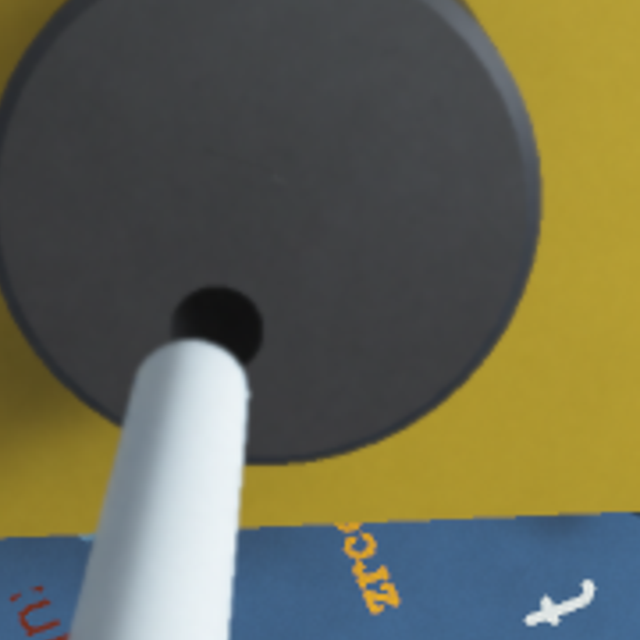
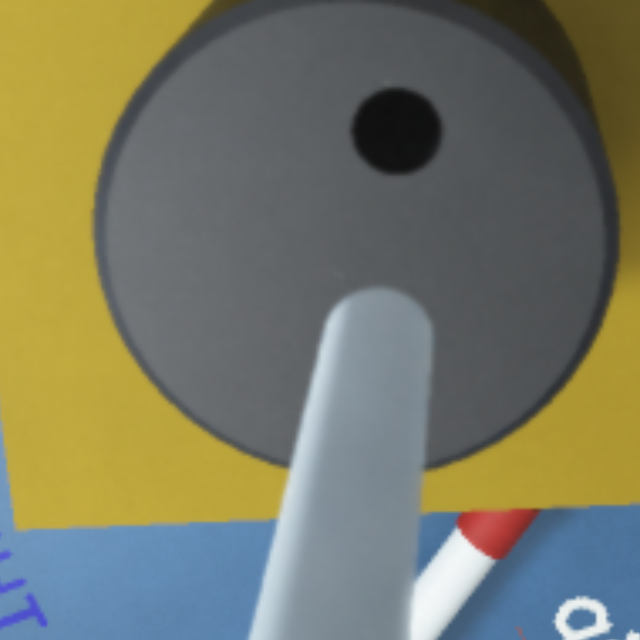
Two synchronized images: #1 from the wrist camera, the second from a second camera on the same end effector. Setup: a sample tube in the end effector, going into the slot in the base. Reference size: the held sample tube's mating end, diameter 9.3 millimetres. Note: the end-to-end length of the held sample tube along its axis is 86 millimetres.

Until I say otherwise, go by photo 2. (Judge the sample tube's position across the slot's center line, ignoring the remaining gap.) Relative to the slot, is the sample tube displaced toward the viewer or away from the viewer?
Away from the viewer

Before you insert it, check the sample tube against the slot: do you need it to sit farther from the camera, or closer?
Closer

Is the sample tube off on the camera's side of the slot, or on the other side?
the other side

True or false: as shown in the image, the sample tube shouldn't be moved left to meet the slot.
False

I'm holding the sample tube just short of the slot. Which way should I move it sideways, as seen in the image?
Left.

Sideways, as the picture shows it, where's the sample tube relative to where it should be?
Too far right
